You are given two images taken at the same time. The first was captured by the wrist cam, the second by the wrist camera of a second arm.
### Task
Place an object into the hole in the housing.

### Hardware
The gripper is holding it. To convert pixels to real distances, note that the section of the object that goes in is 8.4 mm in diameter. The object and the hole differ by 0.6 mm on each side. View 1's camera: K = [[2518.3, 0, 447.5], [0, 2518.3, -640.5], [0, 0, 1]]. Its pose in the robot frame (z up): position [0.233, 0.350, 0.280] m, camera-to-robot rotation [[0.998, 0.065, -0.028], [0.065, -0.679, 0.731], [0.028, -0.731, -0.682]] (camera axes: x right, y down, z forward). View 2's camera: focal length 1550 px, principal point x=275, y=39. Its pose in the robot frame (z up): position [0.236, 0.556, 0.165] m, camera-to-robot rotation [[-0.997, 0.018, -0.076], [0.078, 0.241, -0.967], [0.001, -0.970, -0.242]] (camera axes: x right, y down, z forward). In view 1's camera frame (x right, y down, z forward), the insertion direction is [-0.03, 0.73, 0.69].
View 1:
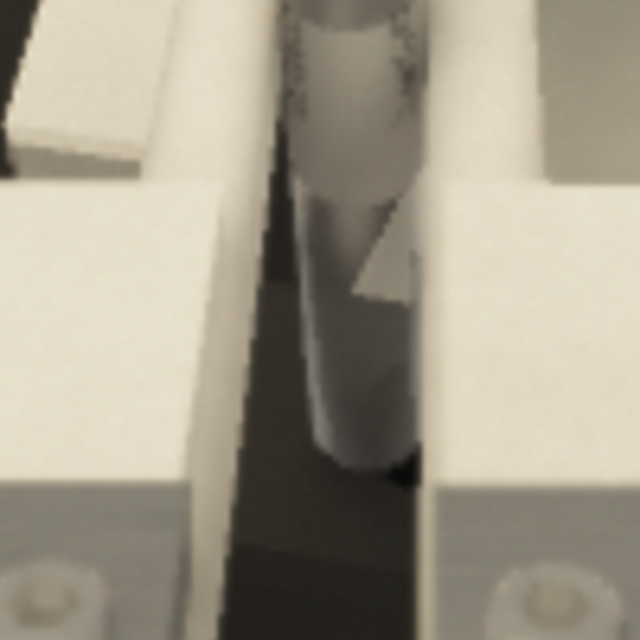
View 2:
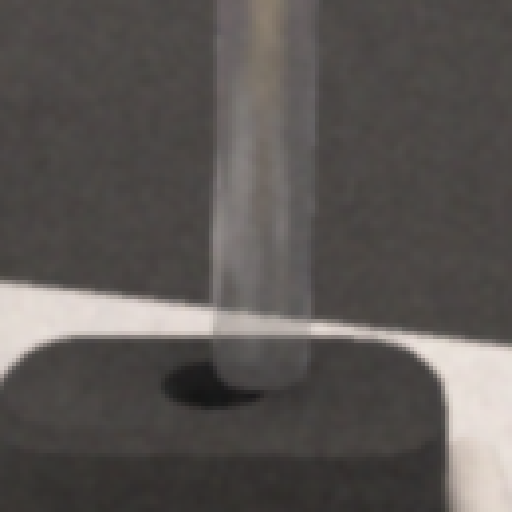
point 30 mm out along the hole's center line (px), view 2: x=212, y=55
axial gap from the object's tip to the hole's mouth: 1 mm
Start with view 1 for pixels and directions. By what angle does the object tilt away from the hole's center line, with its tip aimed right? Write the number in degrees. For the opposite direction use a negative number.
1
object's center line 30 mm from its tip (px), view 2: x=267, y=41
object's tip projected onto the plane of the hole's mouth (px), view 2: x=260, y=381
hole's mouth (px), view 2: x=216, y=384
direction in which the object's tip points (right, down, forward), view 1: [0.00, 0.71, 0.70]
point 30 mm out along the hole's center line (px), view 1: x=435, y=216
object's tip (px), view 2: x=260, y=371
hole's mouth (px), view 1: x=424, y=423
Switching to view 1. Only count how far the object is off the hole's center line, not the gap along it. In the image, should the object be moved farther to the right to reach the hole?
Yes
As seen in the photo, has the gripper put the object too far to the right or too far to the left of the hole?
It has put it too far to the left.
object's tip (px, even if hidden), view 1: x=369, y=417
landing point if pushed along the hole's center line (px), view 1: x=369, y=423
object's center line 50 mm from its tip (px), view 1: x=354, y=51
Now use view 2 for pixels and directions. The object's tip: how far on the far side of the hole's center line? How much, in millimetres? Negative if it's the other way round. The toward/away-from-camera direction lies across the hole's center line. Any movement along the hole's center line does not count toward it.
0
